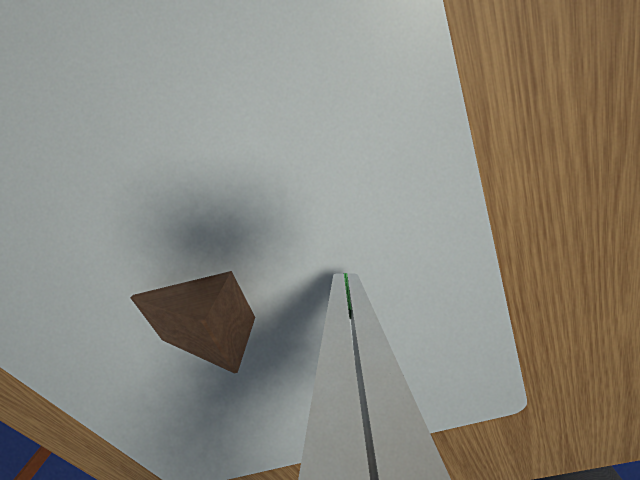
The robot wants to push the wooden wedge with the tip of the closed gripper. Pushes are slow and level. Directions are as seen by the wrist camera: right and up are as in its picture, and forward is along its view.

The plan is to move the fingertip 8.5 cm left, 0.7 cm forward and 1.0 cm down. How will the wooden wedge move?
It slides, and turns counterclockwise by about 35° (seen from above).

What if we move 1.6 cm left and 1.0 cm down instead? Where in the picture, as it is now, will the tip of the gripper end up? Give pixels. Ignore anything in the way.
(316, 295)
